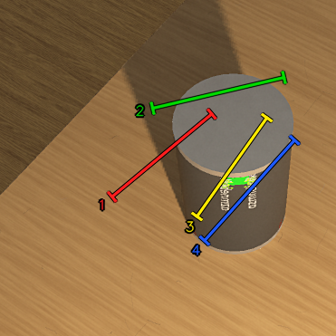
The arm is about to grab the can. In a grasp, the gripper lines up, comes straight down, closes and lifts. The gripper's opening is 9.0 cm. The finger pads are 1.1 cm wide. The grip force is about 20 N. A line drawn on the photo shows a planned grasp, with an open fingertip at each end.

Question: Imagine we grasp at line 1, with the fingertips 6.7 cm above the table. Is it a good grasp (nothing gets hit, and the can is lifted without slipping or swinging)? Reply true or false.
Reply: false
